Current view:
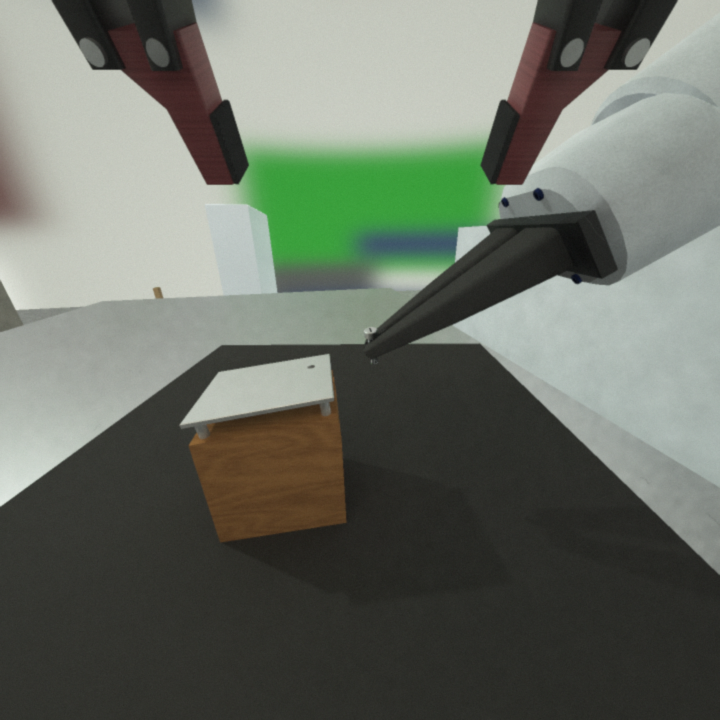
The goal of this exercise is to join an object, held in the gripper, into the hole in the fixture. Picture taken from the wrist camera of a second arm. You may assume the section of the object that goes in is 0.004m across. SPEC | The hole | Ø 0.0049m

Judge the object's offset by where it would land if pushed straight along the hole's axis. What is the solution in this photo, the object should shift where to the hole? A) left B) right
A
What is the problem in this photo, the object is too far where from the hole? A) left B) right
B
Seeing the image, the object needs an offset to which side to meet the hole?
The left
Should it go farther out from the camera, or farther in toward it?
Farther out from the camera, 9 mm.
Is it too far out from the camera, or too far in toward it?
Too far in toward the camera, 9 mm.
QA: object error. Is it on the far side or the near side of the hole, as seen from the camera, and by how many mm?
Near side, 9 mm
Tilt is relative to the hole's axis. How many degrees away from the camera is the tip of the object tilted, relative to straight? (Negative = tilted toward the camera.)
8°
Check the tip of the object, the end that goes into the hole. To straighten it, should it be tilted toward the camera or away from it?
Toward the camera
